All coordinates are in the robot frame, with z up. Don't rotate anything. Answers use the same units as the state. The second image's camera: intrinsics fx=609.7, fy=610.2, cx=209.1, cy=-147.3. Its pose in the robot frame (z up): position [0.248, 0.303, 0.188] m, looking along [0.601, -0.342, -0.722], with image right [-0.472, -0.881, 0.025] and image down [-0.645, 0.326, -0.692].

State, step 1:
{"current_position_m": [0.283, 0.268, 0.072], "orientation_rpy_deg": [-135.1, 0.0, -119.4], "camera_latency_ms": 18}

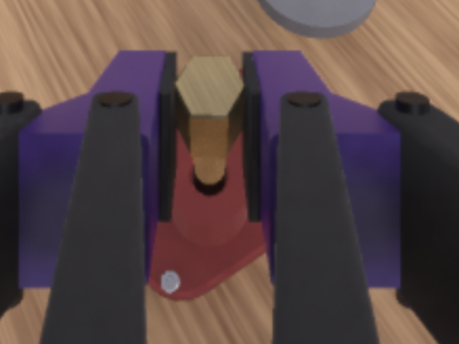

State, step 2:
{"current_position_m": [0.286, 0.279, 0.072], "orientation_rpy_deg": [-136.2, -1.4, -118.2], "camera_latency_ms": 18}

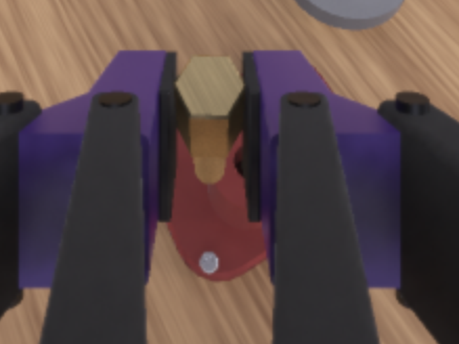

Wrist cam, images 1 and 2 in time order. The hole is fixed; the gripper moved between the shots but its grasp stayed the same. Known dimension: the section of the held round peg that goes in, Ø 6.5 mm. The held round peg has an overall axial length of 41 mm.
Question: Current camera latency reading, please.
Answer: 18 ms
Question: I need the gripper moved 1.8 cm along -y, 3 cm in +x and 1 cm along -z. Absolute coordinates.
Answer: [0.316, 0.261, 0.062]
